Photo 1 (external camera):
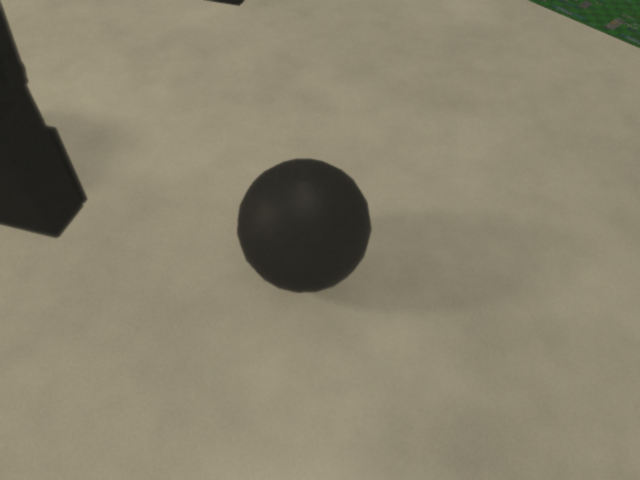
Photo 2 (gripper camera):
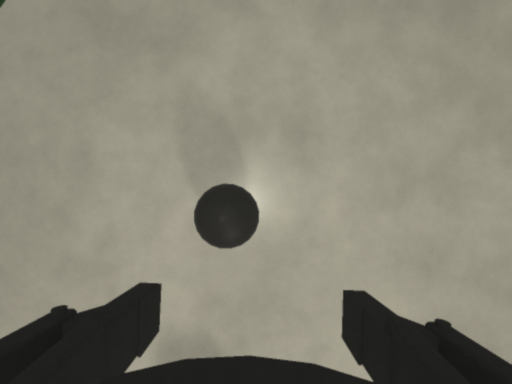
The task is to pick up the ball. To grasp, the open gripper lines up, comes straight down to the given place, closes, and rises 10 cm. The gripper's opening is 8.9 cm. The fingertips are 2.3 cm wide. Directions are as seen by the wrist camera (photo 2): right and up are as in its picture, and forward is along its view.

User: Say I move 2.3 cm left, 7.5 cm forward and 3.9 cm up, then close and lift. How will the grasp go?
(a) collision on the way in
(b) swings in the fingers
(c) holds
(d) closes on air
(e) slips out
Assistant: c

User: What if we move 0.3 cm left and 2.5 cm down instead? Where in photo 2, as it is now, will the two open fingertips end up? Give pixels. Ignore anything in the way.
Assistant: (154, 358) and (335, 365)
